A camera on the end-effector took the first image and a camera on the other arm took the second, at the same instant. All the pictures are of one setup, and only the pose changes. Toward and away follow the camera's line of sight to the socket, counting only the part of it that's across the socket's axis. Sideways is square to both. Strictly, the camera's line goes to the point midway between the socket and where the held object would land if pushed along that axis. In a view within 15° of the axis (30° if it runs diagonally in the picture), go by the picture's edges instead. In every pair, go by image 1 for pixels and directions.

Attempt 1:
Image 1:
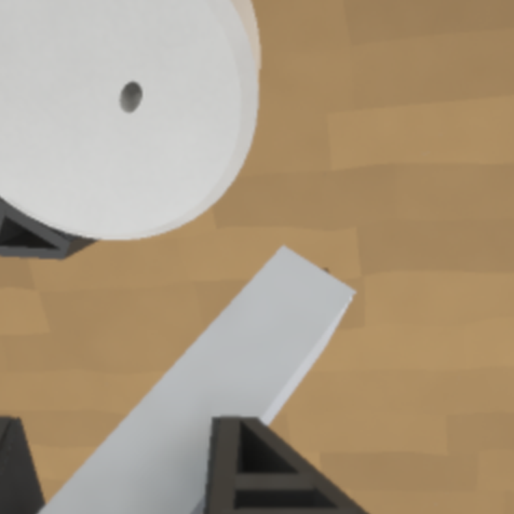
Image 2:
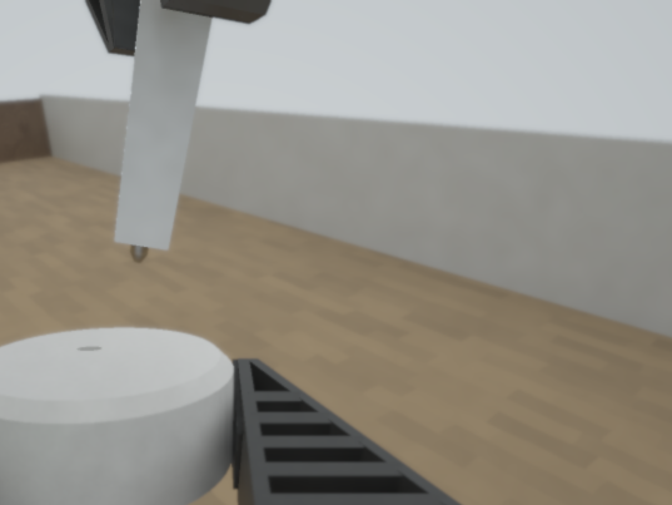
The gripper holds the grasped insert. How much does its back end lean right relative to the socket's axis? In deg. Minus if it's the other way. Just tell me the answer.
-26
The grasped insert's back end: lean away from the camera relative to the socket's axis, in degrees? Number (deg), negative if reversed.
5
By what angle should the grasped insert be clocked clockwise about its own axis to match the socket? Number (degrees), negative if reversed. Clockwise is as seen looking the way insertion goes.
6
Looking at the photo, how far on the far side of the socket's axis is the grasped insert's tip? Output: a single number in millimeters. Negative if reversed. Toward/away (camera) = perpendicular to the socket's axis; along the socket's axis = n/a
14.6
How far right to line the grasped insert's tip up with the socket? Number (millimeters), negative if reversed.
-25.7
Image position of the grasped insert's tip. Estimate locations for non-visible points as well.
(325, 273)
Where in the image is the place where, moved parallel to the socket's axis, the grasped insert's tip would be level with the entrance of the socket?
(322, 232)
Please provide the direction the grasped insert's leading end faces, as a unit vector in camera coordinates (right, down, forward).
[0.43, -0.64, 0.63]
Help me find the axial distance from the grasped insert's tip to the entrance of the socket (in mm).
10.3 mm

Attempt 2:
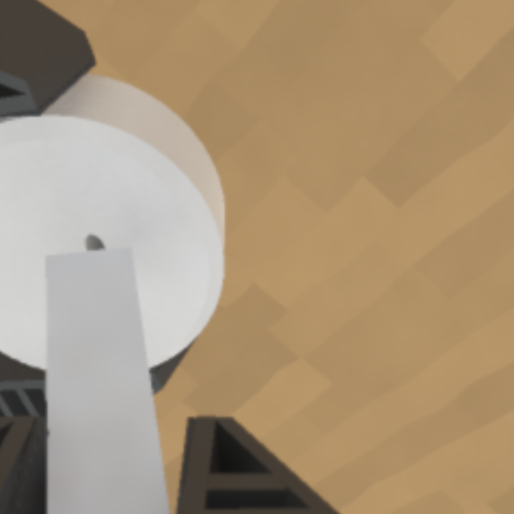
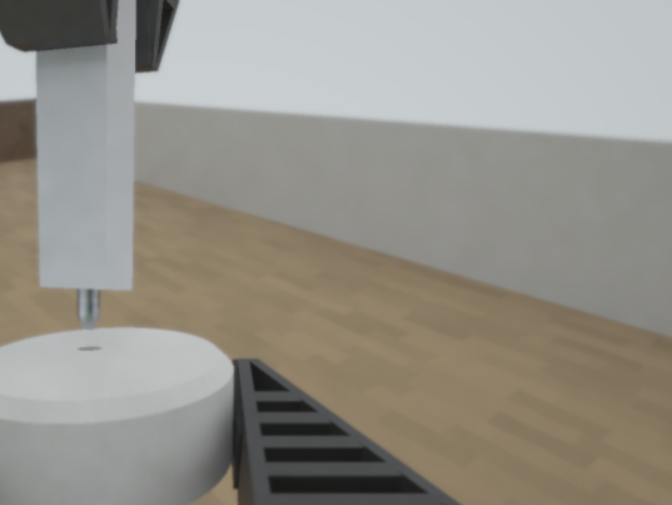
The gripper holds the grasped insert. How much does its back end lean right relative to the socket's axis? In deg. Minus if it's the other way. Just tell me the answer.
9
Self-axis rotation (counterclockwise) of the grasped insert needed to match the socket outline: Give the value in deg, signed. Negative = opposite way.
15
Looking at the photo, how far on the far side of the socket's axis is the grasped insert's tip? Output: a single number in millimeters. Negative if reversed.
0.1
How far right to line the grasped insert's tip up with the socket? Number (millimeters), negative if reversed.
-0.1
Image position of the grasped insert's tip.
(93, 260)
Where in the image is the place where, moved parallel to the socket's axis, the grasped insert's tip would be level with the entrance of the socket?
(96, 248)
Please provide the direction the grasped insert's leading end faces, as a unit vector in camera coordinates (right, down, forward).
[-0.20, -0.69, 0.69]
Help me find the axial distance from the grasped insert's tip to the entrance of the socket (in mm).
3.0 mm

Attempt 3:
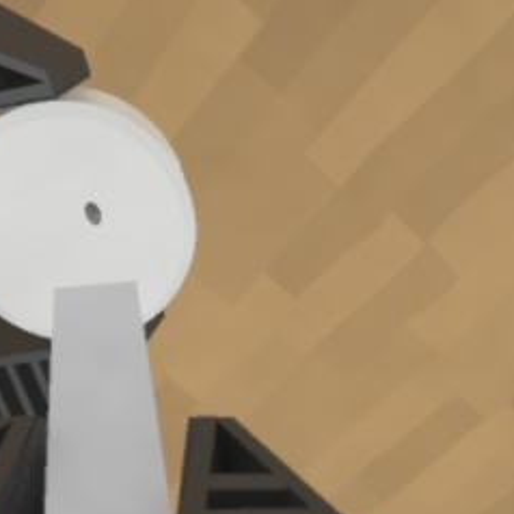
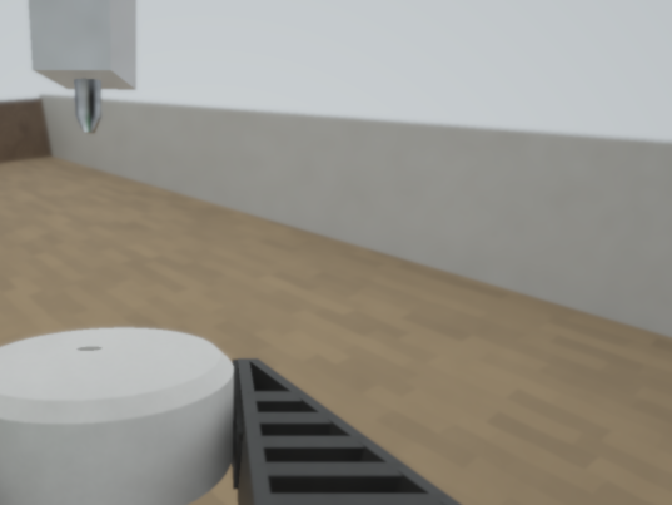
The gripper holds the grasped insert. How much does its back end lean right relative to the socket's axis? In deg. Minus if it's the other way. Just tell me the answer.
1
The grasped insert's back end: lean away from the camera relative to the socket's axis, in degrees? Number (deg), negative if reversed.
3
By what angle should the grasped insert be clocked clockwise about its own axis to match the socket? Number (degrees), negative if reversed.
-12
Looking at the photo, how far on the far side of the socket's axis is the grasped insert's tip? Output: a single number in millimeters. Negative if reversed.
2.4
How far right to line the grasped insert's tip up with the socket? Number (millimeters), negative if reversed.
-0.9
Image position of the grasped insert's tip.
(99, 300)
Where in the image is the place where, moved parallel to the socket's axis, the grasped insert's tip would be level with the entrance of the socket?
(98, 229)
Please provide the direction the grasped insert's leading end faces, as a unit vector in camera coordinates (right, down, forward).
[-0.20, -0.58, 0.79]
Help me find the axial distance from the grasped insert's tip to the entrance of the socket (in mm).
30.4 mm
